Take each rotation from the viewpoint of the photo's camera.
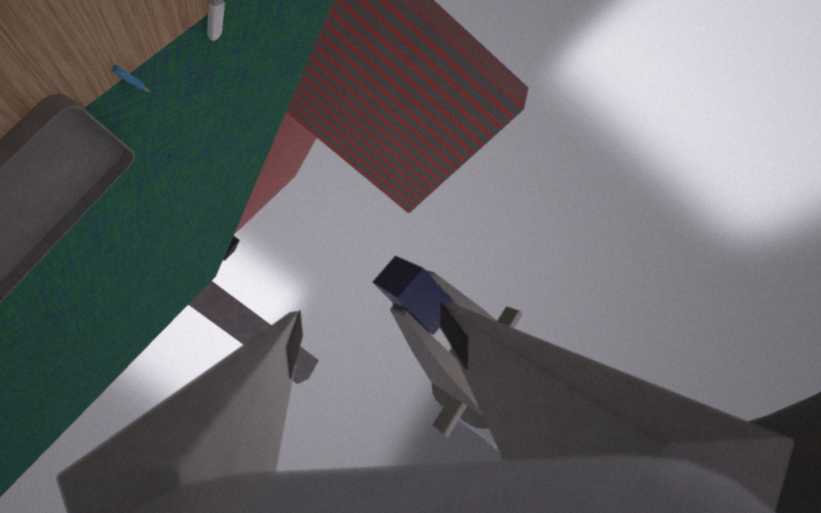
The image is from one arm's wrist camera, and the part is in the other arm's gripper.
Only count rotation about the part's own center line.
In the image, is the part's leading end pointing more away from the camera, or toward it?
Toward

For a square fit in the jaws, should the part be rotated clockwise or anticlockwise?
Anticlockwise
